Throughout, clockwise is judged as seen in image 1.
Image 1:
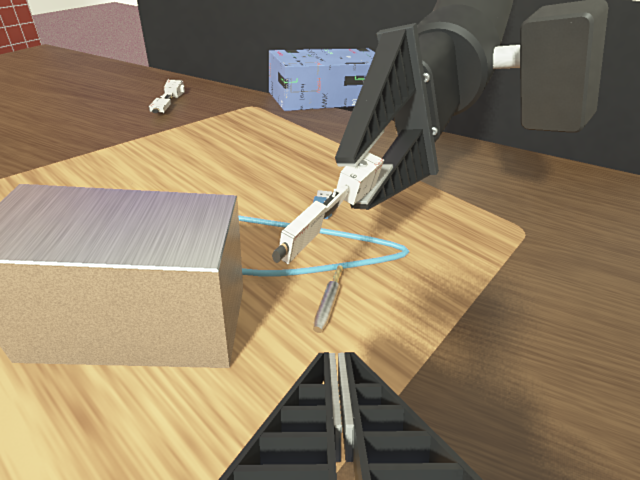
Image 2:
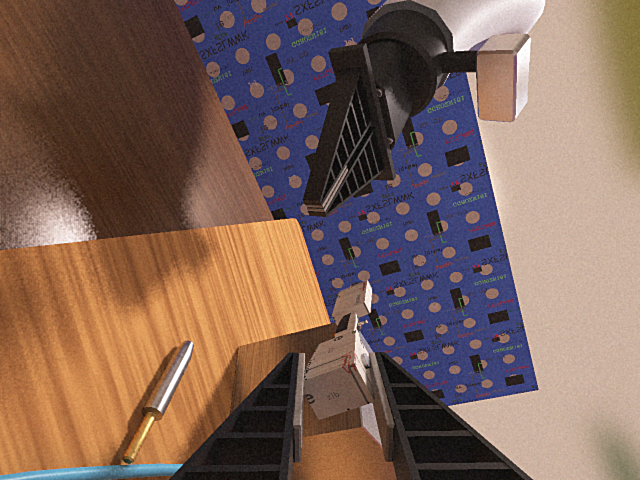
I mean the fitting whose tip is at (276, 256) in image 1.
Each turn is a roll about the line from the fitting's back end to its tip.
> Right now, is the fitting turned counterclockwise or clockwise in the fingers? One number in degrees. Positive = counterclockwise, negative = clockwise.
-27

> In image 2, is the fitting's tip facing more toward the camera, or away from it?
Away
